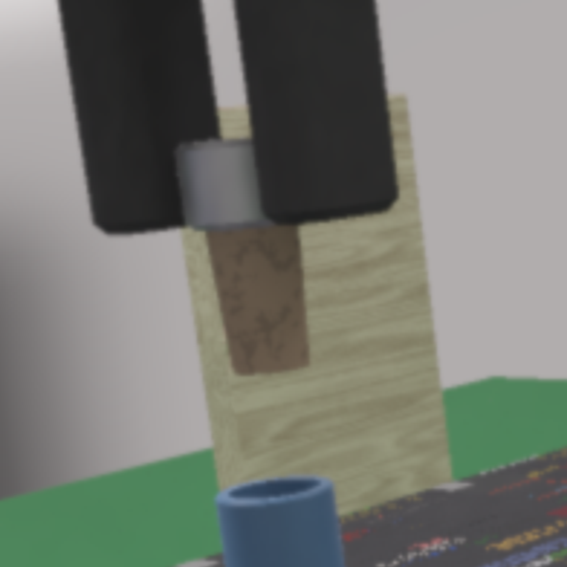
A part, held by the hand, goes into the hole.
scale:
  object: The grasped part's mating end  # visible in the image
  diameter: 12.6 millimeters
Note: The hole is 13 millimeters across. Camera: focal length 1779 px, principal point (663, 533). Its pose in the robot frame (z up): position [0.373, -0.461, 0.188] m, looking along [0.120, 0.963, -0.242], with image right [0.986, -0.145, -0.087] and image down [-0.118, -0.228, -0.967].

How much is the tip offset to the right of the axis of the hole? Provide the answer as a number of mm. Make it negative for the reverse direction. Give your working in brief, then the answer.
Tip at (272, 368), hole at (274, 488)
Gap along the axis ≈ 16.5 mm
Pushed straight in, it lands at (287, 481)
Its miss has a component of 14.3 px to the right
Scale that way ≈ 7.14 px/mm
Offset = 14.3 / 7.14 = 2.0 mm
Answer: 2.0

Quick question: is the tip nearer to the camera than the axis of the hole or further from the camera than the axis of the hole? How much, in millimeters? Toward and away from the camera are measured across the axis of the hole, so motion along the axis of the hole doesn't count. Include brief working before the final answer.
Tip at (272, 368), hole at (274, 488)
Gap along the axis ≈ 16.5 mm
Pushed straight in, it lands at (287, 481)
Its miss has a component of 4.9 px further from the camera
Scale that way ≈ 1.34 px/mm
Offset = 4.9 / 1.34 = 3.7 mm
Answer: 3.7 mm further

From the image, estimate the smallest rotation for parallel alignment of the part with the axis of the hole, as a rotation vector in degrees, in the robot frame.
[0, 0, 0]

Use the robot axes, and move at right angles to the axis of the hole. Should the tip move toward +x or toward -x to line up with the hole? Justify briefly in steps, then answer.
Move to the right ≈ -2.0 mm, along [1.00, 0.09, 0.00]
Move further from the camera ≈ -3.7 mm, along [-0.09, 1.00, 0.00]
x: -2.0 × 1.0 + -3.7 × -0.09 = -1.7 mm
Answer: -x

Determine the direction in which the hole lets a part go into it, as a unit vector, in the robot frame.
[0.00, 0.00, -1.00]

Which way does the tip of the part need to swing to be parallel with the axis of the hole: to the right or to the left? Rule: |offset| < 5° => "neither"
neither
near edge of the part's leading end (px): (272, 373)
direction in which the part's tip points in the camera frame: [0.09, 0.97, 0.24]
